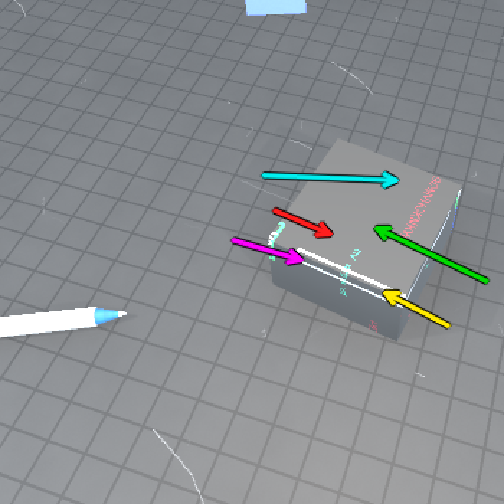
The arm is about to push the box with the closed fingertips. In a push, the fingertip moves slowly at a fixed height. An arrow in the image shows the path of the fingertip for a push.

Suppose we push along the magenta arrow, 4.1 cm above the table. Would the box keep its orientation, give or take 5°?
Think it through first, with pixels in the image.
The push goes from [233, 240] to [300, 259].
In the image, it goes mostly right.
The center of mass is at [366, 235]. Projected to the push's height, it's at [367, 217].
The push's line passes below the center of mass.
Pushing right, below the center of mass, turns it counterclockwise.
Answer: No
